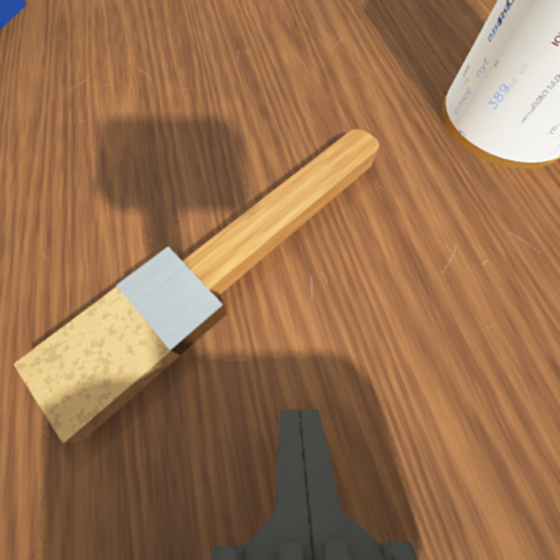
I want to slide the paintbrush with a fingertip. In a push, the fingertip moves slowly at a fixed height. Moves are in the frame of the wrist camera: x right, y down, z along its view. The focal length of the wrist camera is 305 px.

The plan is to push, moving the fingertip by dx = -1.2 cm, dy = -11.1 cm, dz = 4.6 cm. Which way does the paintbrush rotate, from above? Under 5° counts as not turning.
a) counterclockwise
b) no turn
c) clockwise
a
